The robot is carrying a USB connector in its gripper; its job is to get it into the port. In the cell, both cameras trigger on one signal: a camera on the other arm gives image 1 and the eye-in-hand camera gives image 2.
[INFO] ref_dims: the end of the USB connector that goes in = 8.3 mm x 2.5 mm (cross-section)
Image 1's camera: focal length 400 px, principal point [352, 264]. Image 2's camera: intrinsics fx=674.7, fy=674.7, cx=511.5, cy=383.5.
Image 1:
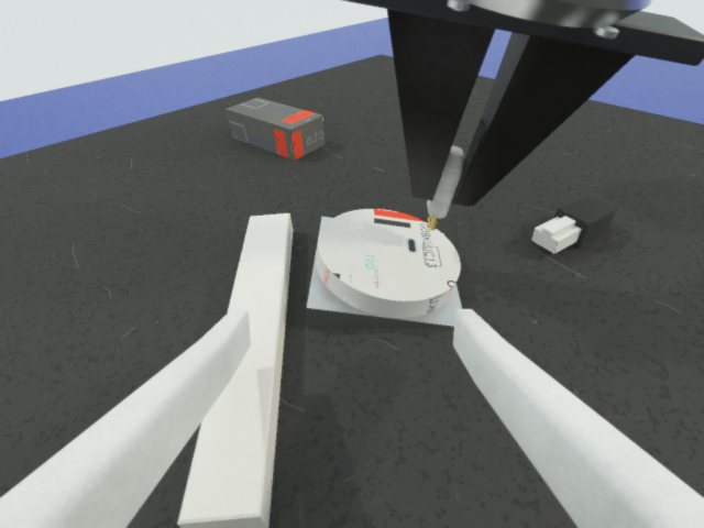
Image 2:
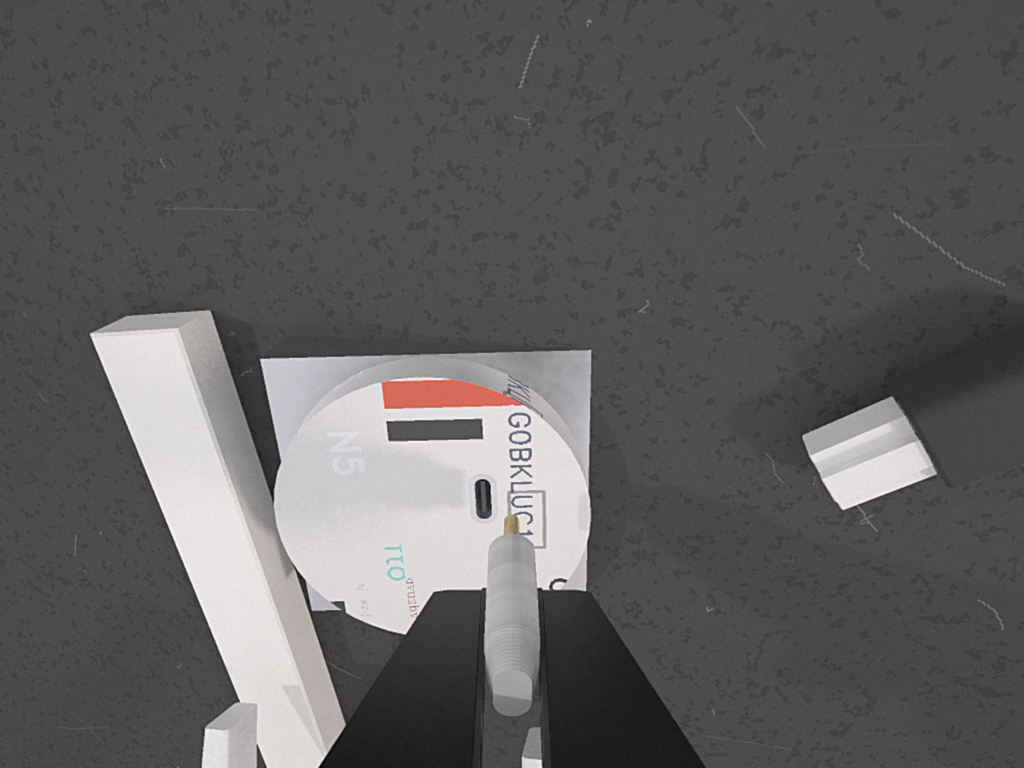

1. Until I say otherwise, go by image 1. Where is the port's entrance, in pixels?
[411, 245]
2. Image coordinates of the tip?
[431, 224]
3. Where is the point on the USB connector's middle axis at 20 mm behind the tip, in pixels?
[446, 179]
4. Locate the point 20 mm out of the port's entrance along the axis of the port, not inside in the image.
[424, 204]
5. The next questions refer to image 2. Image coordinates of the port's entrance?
[483, 499]
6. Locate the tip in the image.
[511, 534]
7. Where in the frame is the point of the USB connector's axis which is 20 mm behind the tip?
[512, 625]
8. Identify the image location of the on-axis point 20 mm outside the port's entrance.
[477, 575]
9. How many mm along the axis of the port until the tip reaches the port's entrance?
10.9 mm
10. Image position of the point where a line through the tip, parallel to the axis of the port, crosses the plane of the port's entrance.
[511, 496]
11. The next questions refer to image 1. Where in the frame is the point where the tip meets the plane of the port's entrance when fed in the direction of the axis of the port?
[423, 246]
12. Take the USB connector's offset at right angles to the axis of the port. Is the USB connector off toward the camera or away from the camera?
away from the camera
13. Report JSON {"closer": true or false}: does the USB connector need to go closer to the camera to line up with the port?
{"closer": true}
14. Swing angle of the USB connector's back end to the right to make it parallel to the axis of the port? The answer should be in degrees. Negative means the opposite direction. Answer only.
0
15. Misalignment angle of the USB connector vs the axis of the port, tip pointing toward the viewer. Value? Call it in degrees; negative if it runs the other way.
0
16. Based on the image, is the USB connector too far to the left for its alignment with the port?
No
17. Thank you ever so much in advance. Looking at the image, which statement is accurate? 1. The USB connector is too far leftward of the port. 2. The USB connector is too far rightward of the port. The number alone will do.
2
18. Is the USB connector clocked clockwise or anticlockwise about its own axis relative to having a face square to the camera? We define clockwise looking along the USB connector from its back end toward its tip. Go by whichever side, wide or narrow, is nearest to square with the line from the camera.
anticlockwise
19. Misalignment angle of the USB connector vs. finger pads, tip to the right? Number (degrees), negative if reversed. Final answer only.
0
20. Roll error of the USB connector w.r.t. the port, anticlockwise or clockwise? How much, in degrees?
2° clockwise
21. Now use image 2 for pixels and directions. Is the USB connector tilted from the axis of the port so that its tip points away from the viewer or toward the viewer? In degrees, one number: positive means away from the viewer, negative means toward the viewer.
0
